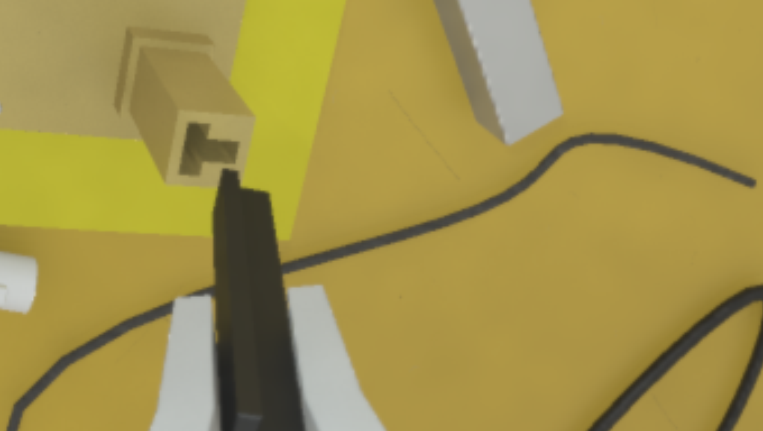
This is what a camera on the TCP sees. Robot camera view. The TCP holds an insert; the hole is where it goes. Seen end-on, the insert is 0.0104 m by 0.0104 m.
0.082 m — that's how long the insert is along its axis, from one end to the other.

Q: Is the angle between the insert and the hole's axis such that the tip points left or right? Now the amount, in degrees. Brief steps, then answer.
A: Tip at (242, 195)
50 mm back along its center line: (255, 326)
If it were straight, that would be at (328, 329)
The difference has a component of 71.7 px left
At about 6.04 px/mm, that's 71.7 / 6.04 = 11.9 mm
Its tail end leans asin(11.9 / 50) = 14° that way, so its tip points right
=> right, 14 degrees
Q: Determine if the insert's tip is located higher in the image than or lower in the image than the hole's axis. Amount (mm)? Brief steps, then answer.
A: Tip at (242, 195), hole at (210, 150)
Gap along the axis ≈ 10.2 mm
Pushed straight in, it lands at (228, 173)
Its miss has a component of 25.4 px toward the bottom of the picture
Scale that way ≈ 4.33 px/mm
Offset = 25.4 / 4.33 = 5.9 mm
=> lower, 5.9 mm
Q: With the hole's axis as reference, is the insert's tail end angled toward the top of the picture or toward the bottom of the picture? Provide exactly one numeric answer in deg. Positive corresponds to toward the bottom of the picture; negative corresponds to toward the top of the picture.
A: -3
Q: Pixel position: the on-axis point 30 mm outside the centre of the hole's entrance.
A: (251, 216)
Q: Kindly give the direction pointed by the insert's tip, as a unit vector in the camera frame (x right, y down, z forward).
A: [-0.08, -0.33, 0.94]
